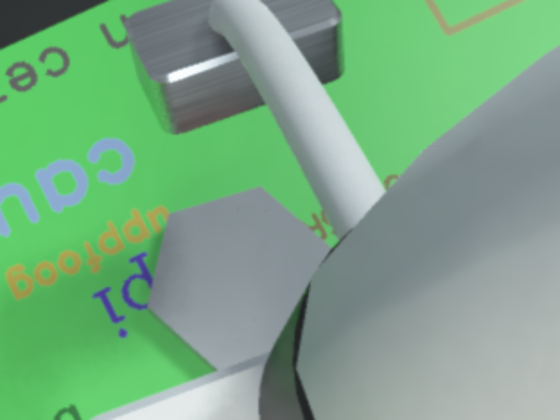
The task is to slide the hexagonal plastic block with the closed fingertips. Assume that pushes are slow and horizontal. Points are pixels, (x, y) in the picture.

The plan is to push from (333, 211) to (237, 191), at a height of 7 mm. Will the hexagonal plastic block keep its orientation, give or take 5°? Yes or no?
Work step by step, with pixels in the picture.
In the picture, it goes mostly left.
The center of mass is at (239, 280).
The push's line passes above the center of mass.
Pushing left, above the center of mass, turns it counterclockwise.
Answer: No
